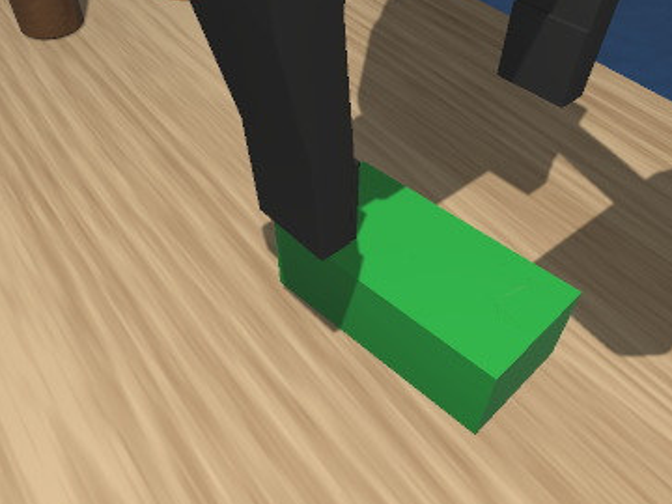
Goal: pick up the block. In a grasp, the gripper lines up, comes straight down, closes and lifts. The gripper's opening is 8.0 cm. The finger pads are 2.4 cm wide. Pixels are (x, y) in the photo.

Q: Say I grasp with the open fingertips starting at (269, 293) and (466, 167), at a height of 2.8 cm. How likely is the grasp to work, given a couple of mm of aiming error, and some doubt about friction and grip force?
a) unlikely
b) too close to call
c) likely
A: b
